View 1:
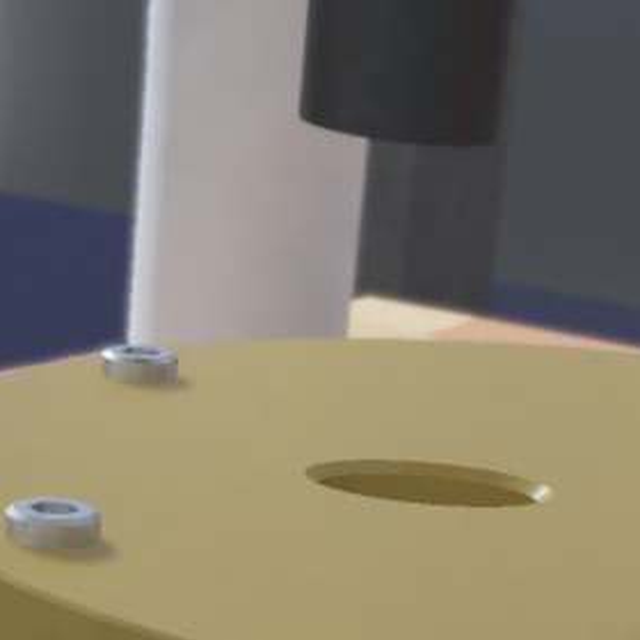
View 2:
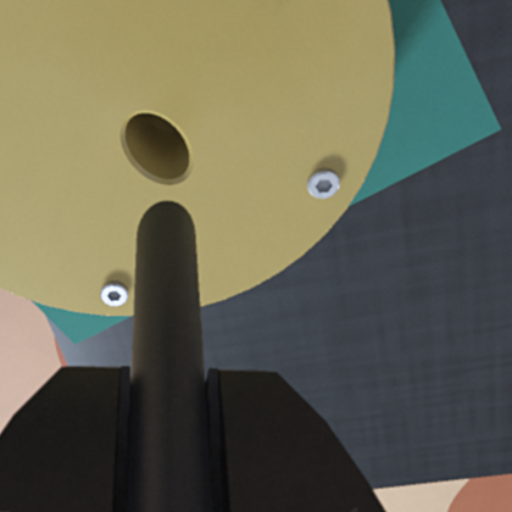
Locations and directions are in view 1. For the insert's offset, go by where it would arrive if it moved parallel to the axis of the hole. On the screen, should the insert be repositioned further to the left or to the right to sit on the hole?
It should be repositioned further to the right.

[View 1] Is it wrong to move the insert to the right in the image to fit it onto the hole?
No

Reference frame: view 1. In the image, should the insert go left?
No

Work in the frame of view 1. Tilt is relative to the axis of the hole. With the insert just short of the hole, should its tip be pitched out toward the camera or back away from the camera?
Out toward the camera

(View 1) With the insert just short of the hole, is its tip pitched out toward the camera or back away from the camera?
Back away from the camera
